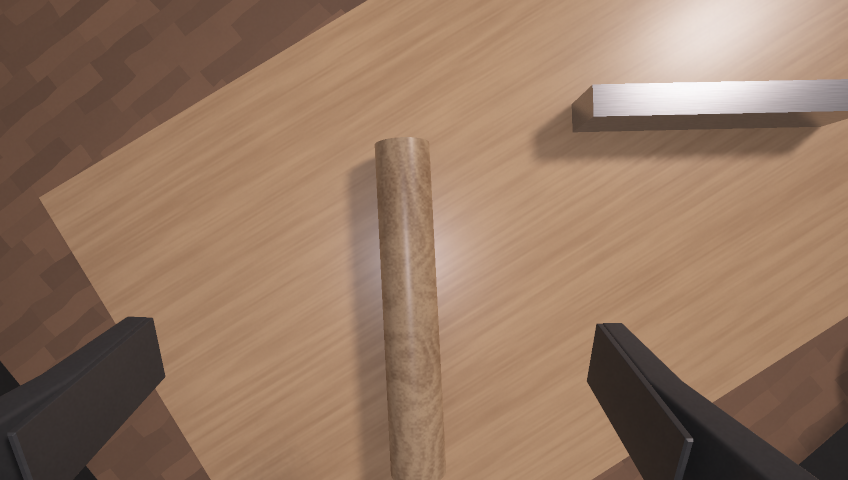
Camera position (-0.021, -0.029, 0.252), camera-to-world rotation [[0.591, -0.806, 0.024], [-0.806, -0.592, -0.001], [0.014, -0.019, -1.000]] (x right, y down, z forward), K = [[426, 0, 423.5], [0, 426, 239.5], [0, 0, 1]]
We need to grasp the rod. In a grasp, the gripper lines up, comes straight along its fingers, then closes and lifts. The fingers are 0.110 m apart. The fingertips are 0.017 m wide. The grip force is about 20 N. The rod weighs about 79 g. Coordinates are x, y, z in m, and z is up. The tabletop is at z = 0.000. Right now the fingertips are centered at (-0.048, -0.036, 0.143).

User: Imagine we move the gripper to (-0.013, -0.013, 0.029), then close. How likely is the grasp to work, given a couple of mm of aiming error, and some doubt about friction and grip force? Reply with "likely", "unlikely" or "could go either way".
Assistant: could go either way

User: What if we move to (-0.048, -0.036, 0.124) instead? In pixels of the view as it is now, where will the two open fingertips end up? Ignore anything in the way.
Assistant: (199, 332) and (565, 337)

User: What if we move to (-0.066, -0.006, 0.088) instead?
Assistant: (154, 304) and (442, 308)

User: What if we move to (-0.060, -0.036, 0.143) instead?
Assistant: (132, 384) and (564, 389)

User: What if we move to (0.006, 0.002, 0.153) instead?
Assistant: (142, 74) and (609, 84)

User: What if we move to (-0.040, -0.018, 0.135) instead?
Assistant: (143, 276) and (544, 281)

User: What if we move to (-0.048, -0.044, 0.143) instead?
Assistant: (183, 364) and (613, 369)
